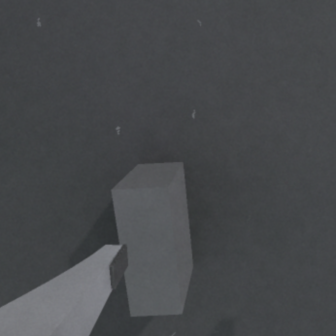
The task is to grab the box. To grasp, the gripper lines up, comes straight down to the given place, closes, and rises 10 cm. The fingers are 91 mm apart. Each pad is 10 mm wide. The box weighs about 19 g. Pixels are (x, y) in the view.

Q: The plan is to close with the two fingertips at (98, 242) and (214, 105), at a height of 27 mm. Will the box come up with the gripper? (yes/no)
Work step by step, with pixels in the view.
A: Way in: clear.
The fingers overlap it by 20 mm from their tips.
They meet a corner or a slope.
That's too steep for friction to hold.
Answer: no
